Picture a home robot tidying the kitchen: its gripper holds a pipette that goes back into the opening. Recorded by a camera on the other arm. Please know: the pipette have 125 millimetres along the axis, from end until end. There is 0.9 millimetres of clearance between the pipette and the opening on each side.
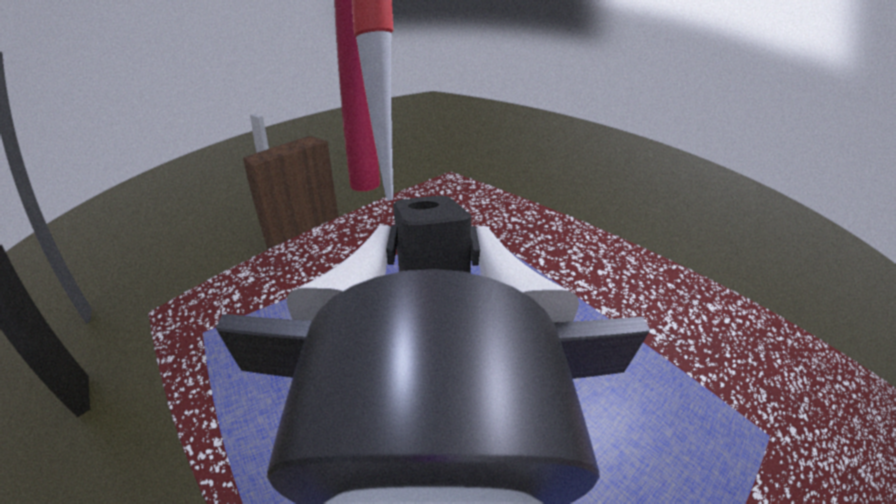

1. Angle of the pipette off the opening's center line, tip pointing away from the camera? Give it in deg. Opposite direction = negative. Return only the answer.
0
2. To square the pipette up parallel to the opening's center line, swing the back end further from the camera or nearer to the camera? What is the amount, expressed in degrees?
0°
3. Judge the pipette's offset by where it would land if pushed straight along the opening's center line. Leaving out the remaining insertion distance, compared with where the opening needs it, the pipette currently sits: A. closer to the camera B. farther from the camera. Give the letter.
A
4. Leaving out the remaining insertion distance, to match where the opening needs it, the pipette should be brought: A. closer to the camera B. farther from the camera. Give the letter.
B
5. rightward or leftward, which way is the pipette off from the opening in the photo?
leftward
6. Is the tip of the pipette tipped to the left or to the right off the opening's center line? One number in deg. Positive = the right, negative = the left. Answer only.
3
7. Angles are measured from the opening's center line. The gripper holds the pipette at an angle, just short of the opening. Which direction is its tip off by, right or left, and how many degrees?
Right, 3 degrees
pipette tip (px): (390, 199)
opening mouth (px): (423, 205)
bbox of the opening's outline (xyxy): [407, 201, 439, 209]
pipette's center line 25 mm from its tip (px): (380, 117)
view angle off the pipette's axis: 76°
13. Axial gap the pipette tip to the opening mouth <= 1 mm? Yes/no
no
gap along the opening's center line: 8.2 mm
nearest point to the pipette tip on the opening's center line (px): (422, 183)
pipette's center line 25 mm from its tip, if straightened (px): (384, 117)
